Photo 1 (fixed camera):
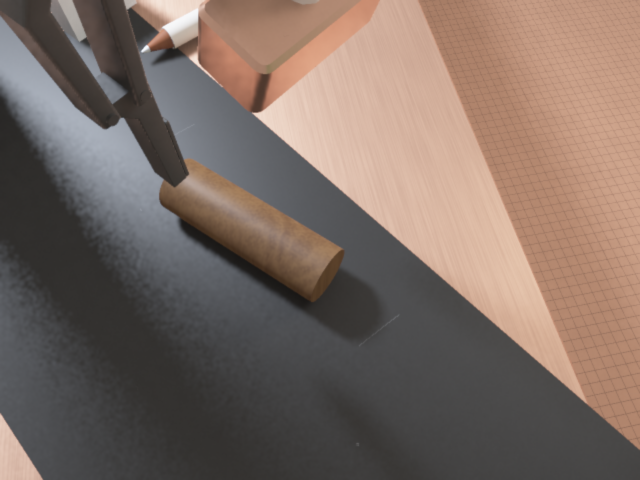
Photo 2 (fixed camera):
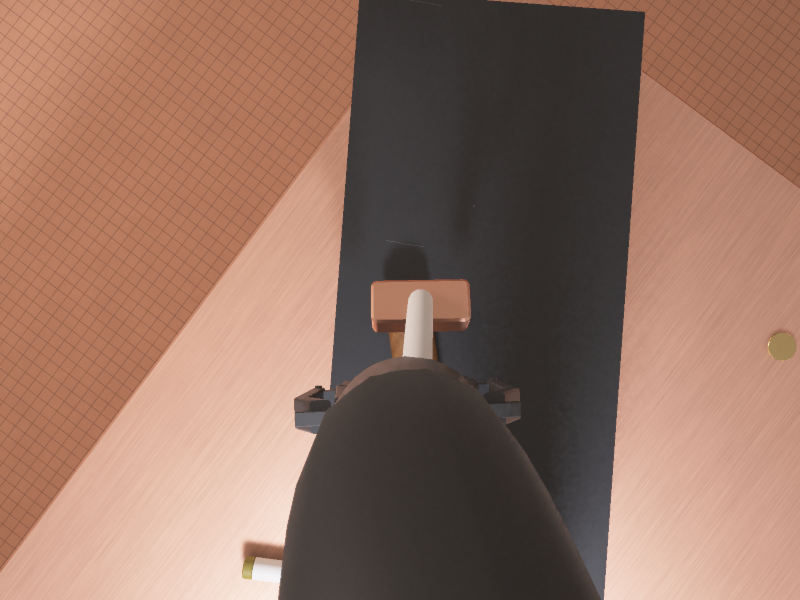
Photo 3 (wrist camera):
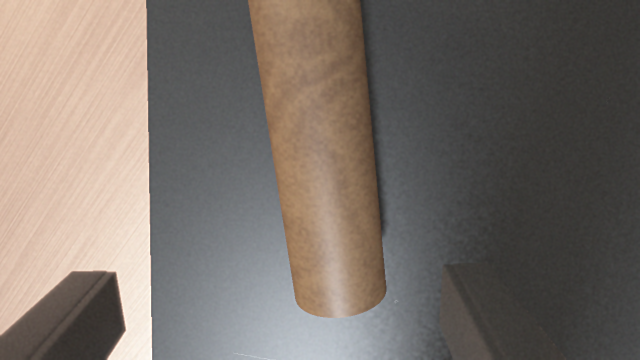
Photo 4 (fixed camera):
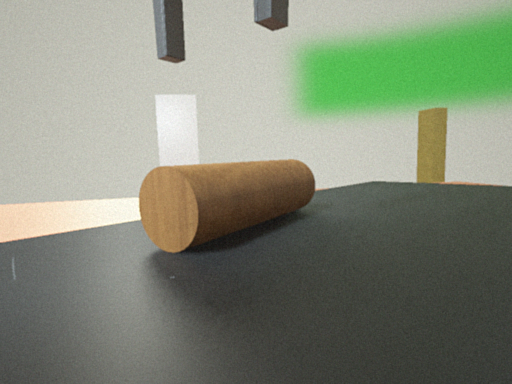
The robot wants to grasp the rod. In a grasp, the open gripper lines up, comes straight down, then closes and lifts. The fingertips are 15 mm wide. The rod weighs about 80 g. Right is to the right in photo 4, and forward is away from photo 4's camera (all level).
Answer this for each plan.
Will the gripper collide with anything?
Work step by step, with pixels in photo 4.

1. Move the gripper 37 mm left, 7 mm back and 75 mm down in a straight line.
Path of the gripper's tip: [214, 44] to [152, 183]
Height above the table: 103 mm to 28 mm
After 73 mm, a finger hits the rod at [201, 164].
Answer: Yes.
